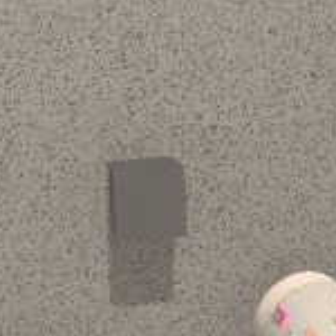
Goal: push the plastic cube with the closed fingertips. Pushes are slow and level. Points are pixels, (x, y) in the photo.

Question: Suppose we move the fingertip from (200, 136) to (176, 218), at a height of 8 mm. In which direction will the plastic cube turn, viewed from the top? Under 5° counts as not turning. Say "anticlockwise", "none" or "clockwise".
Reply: clockwise
